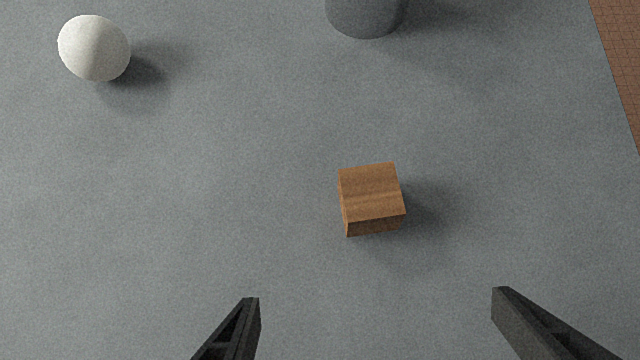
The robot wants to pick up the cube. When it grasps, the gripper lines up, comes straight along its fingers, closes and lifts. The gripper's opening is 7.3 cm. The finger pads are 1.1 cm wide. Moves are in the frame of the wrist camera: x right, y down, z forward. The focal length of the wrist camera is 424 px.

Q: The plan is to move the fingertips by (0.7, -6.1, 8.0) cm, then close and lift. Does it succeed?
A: No.
